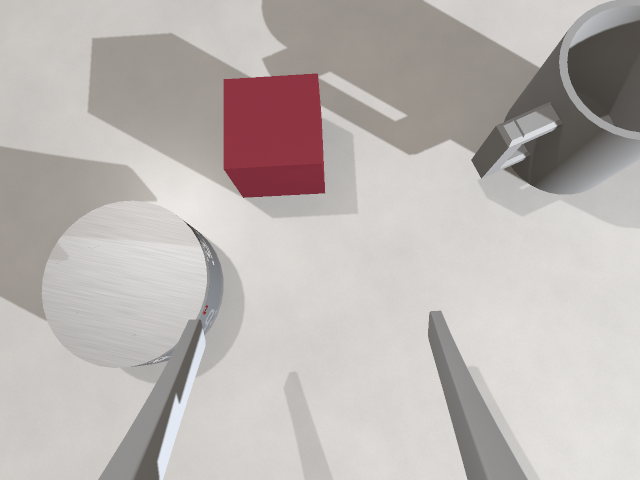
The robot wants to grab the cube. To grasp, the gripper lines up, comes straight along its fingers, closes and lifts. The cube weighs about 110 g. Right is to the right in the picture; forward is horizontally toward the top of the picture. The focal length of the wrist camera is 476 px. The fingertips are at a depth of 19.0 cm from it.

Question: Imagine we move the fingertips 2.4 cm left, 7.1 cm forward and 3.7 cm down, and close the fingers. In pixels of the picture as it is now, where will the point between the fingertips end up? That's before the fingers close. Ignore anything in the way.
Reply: (271, 185)

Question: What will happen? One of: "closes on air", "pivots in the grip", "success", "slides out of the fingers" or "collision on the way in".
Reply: closes on air

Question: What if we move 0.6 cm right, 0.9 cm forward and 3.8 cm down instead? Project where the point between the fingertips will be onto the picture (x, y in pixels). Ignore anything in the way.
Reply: (330, 309)

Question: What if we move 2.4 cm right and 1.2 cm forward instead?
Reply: (375, 297)

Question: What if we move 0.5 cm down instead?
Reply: (315, 327)

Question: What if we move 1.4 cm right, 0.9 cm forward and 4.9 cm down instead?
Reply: (348, 312)

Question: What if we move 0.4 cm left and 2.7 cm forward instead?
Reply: (304, 260)

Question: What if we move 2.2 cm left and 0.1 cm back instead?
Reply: (260, 330)

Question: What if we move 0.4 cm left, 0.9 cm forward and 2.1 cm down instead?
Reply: (307, 308)
